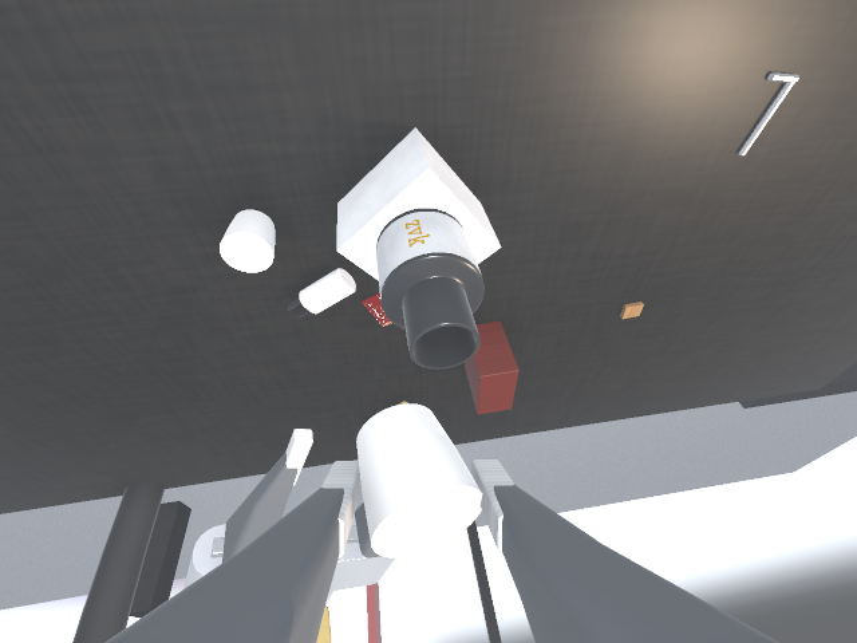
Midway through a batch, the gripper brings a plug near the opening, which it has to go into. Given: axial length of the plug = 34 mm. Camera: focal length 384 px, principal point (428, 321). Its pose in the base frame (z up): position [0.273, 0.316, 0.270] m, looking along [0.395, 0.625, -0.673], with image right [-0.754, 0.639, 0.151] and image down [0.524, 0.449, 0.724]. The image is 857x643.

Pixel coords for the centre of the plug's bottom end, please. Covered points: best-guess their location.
(397, 432)

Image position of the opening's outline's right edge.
(476, 342)

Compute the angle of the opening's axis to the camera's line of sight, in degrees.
52.1

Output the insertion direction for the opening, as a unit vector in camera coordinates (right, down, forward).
[-0.15, -0.72, 0.67]

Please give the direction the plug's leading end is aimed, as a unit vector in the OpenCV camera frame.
[-0.35, -0.56, 0.75]

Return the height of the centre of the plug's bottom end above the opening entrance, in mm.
58.3

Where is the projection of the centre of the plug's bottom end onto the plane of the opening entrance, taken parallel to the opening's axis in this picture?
(384, 316)

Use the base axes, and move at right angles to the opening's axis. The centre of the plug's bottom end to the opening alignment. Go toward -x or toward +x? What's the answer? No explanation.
-x

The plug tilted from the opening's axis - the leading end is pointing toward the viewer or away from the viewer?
Away

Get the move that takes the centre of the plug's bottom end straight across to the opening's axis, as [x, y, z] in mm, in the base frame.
[-3.6, 40.6, 0.0]

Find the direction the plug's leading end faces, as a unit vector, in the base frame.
[0.26, 0.00, -0.96]

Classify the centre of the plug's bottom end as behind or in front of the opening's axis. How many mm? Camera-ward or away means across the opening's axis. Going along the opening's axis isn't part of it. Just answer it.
31.2 mm in front

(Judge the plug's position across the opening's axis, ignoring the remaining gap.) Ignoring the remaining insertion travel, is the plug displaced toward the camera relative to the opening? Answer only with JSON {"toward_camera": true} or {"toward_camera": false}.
{"toward_camera": true}

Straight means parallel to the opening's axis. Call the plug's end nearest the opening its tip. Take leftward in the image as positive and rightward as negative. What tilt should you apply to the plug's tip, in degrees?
-12.6°

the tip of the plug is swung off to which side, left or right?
left

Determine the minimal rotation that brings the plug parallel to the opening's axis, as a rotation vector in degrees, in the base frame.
[0, 15, 0]

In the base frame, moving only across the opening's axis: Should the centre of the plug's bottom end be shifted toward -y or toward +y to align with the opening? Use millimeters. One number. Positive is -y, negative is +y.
-40.6
